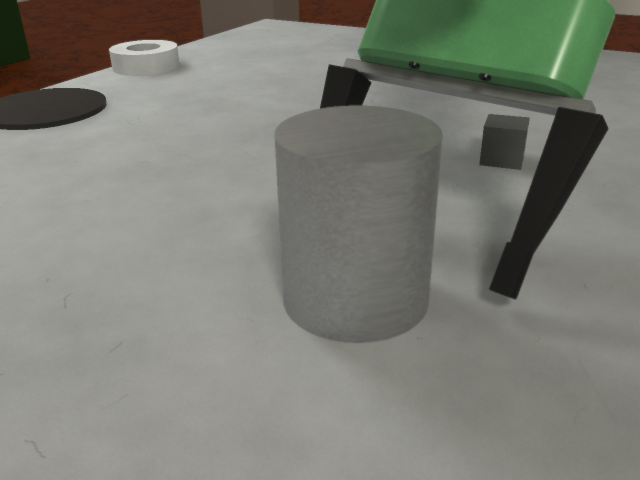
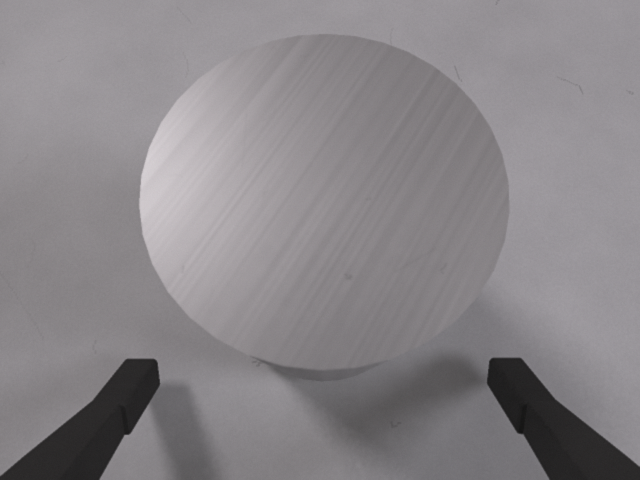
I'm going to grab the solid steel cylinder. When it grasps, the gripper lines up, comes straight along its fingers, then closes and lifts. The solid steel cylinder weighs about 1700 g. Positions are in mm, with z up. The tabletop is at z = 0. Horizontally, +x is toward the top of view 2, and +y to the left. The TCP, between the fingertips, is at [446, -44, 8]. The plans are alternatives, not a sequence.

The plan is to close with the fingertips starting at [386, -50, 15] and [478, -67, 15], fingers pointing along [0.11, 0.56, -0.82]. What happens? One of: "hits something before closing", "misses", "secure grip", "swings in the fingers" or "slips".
hits something before closing

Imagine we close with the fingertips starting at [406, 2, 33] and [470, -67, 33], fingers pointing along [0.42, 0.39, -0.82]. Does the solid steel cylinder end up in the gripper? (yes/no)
no

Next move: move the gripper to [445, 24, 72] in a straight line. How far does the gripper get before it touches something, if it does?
About 43 mm
